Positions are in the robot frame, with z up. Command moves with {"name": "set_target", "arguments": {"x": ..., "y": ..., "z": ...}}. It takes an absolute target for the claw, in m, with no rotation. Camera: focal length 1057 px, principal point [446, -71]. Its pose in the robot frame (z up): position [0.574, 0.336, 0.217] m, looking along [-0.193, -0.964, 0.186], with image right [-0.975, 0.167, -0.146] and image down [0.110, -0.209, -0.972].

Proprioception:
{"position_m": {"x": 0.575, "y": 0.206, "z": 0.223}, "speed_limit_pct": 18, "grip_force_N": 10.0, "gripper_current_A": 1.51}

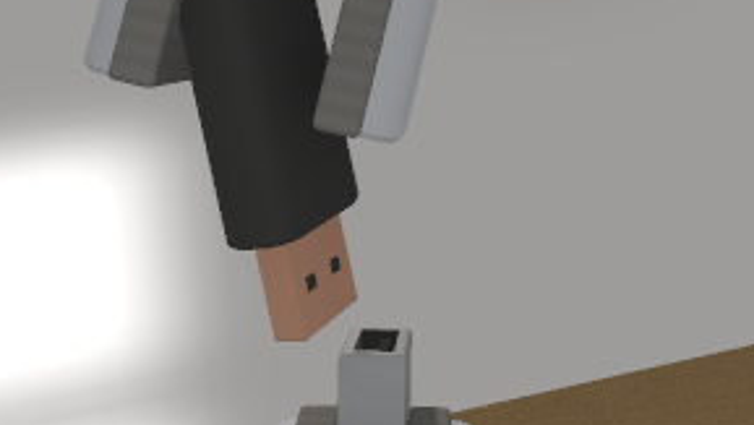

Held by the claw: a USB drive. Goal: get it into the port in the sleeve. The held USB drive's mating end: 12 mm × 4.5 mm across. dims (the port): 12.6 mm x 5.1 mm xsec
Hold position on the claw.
{"name": "set_target", "arguments": {"x": 0.575, "y": 0.206, "z": 0.223}}
